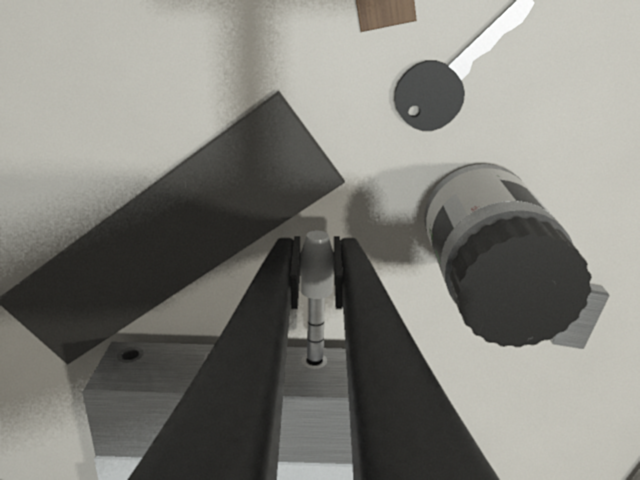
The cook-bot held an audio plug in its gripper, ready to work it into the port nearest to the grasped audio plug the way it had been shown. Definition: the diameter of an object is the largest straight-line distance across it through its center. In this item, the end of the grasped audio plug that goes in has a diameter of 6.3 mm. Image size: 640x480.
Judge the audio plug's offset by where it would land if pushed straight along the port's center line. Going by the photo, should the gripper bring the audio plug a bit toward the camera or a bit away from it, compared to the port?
A bit away from the camera, 5.4 mm.
